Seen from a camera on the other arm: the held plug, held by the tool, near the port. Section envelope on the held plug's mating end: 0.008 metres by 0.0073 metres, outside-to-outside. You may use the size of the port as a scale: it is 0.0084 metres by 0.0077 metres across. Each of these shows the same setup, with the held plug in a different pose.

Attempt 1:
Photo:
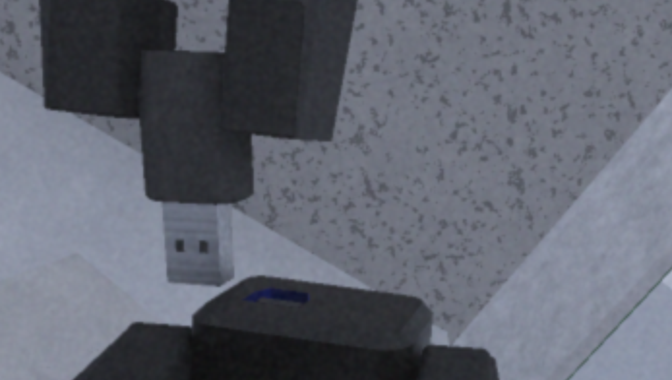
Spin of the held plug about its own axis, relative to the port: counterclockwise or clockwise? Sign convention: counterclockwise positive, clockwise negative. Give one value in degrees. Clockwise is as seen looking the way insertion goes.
0.0
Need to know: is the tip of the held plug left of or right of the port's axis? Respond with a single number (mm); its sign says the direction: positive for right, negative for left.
-10.5
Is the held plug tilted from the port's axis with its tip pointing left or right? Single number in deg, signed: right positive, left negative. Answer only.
4.1
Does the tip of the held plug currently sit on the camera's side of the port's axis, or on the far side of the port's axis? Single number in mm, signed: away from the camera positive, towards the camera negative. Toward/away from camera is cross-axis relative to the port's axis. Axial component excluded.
4.2

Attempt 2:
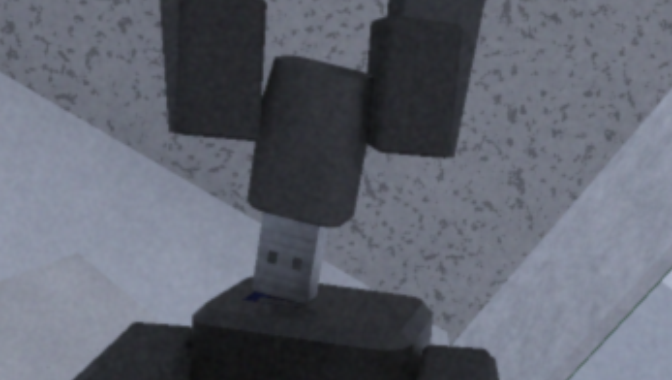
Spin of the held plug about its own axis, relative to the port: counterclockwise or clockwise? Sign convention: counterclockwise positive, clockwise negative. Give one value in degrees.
0.2
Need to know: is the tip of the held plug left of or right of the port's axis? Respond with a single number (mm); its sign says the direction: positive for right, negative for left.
1.1
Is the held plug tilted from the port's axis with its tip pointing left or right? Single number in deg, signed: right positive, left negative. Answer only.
-6.1
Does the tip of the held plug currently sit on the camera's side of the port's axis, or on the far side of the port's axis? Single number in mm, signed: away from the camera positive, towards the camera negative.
-1.8
